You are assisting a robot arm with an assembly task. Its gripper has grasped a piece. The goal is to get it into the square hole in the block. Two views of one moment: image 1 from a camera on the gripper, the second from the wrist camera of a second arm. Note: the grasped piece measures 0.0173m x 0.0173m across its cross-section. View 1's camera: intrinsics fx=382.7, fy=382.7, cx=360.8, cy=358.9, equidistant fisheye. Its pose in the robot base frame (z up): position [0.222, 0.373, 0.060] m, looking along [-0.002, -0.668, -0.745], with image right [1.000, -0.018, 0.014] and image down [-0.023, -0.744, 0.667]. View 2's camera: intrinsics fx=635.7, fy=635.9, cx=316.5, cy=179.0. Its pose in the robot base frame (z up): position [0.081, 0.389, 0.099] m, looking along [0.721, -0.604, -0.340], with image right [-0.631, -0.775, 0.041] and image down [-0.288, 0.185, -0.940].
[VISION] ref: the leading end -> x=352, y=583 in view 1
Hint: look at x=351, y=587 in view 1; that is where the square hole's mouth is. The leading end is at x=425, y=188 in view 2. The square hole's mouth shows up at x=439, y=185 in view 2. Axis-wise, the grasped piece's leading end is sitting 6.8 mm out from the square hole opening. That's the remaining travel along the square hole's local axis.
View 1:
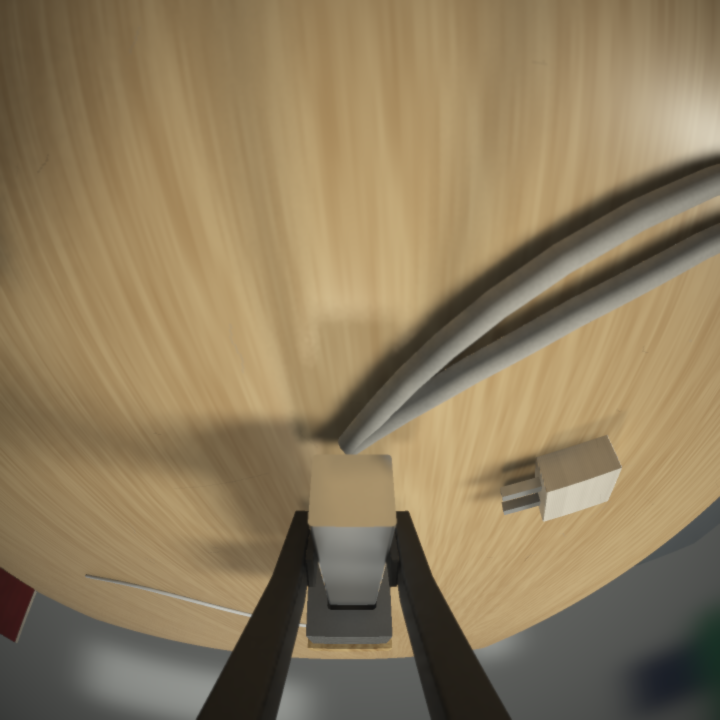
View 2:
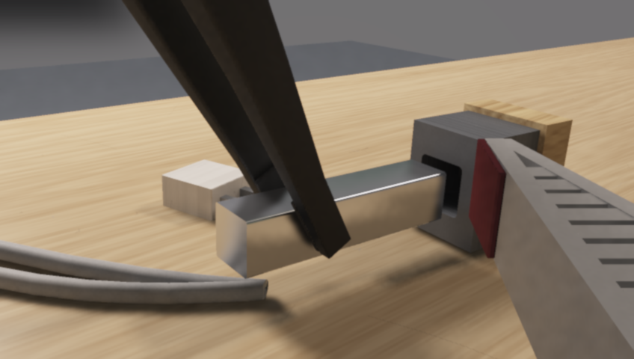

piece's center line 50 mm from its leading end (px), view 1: x=352, y=537
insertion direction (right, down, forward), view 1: [-0.02, 0.74, 0.67]
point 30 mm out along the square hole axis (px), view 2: x=376, y=201
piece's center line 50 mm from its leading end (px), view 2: x=310, y=219
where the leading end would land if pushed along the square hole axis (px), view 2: x=438, y=185
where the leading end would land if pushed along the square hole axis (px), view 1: x=352, y=587

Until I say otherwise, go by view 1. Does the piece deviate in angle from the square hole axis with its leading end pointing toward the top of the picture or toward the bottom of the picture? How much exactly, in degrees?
0°

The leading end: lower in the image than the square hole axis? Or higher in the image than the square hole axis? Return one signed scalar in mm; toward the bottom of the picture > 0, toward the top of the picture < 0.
0.0

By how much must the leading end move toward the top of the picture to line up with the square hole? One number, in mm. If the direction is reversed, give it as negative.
0.0
